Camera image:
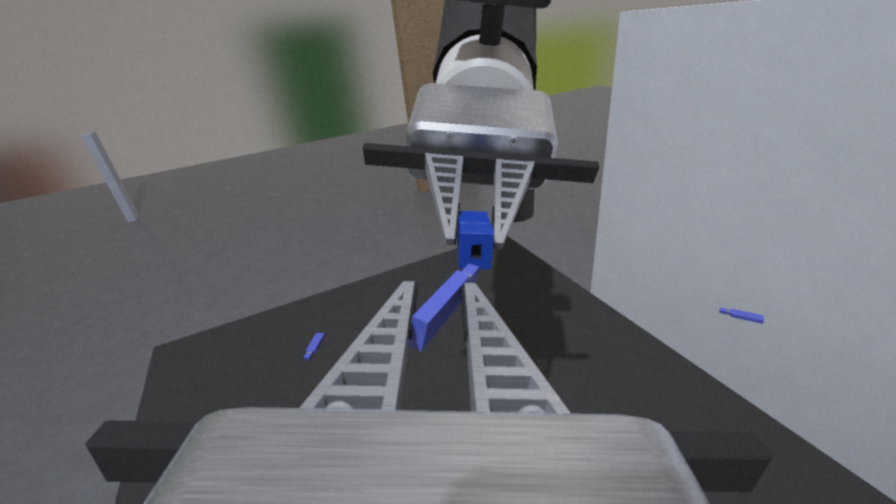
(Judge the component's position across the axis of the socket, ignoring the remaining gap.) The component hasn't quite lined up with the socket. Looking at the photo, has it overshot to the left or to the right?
It has overshot to the left.
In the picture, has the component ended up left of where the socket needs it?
Yes
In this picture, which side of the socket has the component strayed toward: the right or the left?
It has strayed toward the left.
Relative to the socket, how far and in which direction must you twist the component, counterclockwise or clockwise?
Twist it 11.2° counterclockwise.
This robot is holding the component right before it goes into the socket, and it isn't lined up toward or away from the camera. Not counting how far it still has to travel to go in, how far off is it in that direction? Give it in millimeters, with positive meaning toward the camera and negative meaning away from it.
+2.1 mm
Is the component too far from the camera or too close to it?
Too close to the camera, by 2.1 mm.
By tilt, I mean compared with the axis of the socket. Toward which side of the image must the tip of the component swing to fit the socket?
Left
